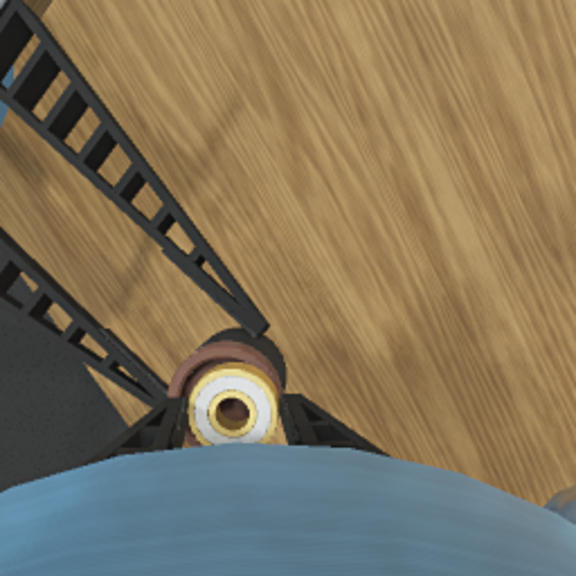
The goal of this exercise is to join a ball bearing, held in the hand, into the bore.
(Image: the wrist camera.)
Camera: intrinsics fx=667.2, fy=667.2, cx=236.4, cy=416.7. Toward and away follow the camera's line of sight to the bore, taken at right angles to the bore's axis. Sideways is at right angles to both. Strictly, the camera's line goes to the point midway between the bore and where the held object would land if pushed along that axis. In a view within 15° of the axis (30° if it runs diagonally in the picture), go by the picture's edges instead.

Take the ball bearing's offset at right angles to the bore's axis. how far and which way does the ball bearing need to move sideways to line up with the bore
2.8 mm left
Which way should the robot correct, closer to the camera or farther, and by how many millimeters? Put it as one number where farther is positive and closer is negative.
+1.5 mm
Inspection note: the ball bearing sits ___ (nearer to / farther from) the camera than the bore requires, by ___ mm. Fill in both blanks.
Nearer to, 1.5 mm
